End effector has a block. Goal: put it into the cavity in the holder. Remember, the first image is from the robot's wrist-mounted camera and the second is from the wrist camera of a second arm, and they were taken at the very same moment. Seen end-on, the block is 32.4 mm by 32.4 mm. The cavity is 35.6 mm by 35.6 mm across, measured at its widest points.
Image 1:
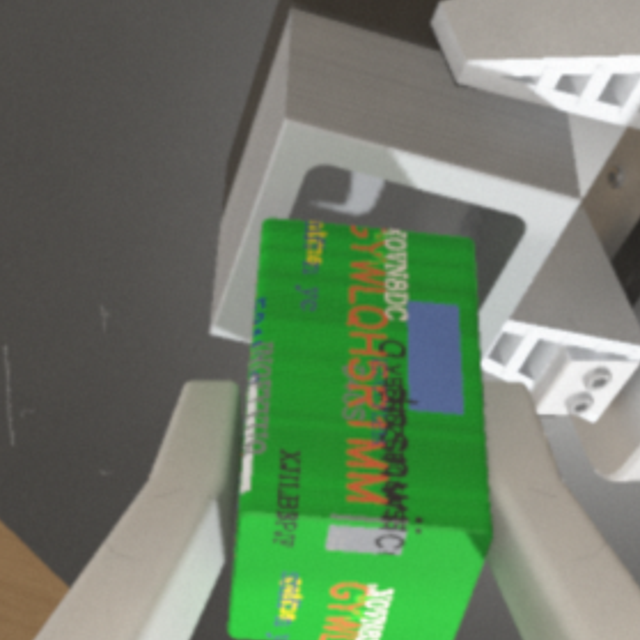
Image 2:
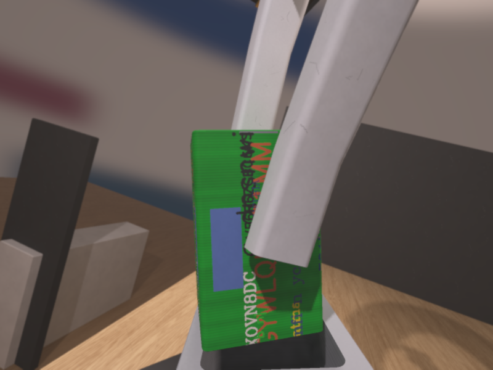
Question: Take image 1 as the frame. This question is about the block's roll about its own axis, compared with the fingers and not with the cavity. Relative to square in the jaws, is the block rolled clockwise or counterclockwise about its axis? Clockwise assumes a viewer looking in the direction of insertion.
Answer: clockwise
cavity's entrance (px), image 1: (384, 272)
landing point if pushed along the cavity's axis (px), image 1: (356, 286)
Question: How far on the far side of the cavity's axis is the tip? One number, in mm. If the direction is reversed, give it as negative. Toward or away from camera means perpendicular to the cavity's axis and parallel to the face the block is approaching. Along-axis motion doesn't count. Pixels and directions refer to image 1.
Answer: 3.1
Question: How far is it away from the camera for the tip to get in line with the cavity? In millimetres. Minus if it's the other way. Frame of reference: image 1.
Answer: -3.1
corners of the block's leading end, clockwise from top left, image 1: (262, 214), (476, 236), (438, 374), (249, 357)
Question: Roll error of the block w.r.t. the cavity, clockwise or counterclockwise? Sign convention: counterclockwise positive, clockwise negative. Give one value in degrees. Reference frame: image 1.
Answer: 11
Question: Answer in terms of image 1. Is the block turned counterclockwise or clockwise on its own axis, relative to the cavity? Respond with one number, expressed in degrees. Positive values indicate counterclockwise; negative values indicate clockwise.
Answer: 11
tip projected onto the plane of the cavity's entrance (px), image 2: (252, 321)
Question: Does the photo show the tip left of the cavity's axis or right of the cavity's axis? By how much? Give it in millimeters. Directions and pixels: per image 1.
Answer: left, 4.6 mm
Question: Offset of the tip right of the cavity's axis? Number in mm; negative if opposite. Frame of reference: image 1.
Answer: -4.6
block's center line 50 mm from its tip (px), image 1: (353, 567)
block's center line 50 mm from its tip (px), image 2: (245, 149)
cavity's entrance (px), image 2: (267, 326)
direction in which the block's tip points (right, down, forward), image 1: [0.01, -0.80, 0.60]
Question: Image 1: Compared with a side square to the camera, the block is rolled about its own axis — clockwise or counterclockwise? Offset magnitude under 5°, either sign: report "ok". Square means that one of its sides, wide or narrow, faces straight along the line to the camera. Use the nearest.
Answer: clockwise
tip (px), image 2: (251, 311)
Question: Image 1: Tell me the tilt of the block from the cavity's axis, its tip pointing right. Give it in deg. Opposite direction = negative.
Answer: 0
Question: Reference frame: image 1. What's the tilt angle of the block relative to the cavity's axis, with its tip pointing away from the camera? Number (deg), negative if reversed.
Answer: -1
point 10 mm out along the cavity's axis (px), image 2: (266, 294)
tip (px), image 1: (356, 300)
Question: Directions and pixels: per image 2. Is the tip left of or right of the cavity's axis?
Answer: left
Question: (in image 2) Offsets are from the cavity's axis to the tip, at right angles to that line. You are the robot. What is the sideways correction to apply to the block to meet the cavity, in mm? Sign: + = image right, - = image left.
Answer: +4.6 mm
